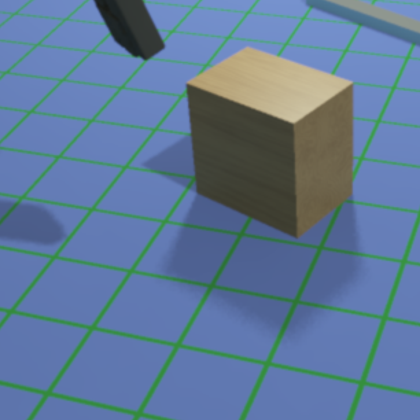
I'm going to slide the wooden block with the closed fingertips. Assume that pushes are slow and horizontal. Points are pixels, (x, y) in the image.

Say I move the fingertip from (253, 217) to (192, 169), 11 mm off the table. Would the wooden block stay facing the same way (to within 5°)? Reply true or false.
false
